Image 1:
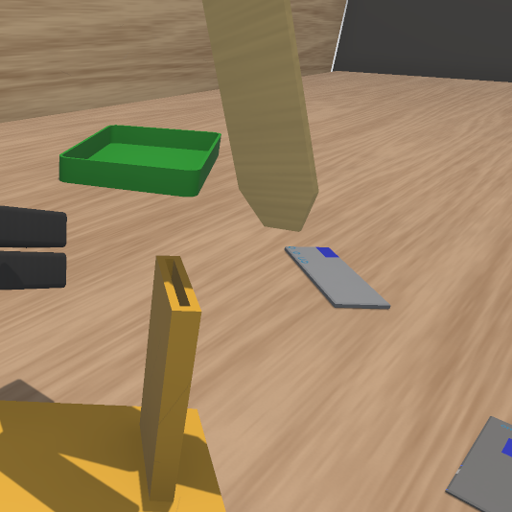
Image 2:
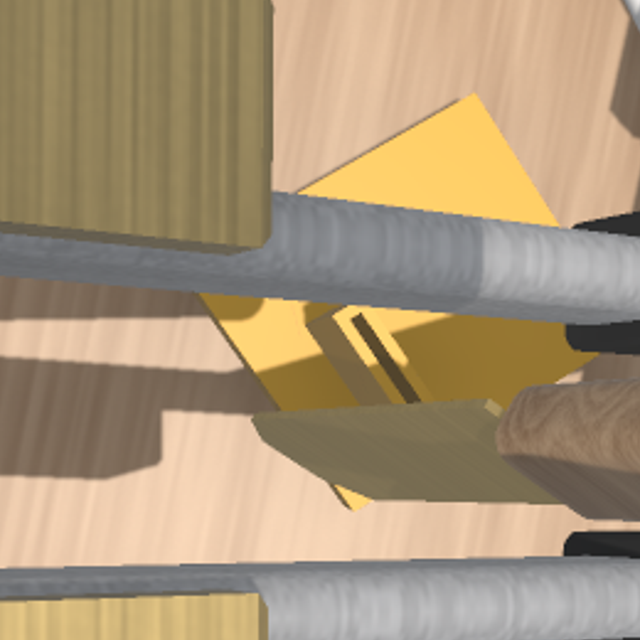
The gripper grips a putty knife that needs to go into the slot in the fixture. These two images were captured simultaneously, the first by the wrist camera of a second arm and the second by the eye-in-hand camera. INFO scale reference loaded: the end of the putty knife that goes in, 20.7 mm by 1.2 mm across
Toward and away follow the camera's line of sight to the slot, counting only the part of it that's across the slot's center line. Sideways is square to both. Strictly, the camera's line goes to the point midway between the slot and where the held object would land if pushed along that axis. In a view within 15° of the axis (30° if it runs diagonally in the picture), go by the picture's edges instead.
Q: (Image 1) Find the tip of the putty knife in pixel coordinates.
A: (281, 228)
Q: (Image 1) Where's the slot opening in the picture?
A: (176, 280)
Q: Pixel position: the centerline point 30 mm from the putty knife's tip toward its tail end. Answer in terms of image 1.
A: (255, 76)
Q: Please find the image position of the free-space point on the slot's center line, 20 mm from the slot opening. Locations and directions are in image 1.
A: (187, 188)
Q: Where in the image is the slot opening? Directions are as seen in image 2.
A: (396, 376)
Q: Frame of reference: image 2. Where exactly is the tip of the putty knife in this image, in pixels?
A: (292, 458)
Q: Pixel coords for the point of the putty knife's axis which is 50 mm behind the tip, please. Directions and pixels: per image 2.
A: (461, 455)
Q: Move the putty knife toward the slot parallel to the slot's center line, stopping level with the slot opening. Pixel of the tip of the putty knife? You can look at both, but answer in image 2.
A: (286, 454)
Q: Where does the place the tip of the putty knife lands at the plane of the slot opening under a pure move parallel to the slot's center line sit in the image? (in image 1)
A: (270, 280)
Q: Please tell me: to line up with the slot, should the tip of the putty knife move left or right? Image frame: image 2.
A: Right
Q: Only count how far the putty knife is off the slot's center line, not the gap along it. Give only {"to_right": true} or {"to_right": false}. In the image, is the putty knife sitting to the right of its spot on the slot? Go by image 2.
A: {"to_right": false}
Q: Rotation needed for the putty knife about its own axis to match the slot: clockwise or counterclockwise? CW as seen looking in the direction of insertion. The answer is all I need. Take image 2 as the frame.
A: Clockwise
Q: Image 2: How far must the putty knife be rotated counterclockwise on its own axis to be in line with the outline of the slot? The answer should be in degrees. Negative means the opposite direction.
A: -23
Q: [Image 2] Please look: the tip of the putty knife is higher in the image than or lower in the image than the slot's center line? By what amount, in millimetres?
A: Lower, 12 mm
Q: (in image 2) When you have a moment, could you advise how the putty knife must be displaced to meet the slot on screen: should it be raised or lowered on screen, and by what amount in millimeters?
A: Raised, 12 mm
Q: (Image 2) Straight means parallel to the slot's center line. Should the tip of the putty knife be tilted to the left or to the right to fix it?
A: The tip should be tilted to the right.
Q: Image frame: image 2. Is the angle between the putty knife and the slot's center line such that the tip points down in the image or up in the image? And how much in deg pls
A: Down, 2°
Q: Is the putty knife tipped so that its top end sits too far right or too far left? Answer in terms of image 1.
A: left
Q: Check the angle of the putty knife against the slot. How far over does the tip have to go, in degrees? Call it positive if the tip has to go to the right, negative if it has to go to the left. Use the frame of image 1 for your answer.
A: -19°
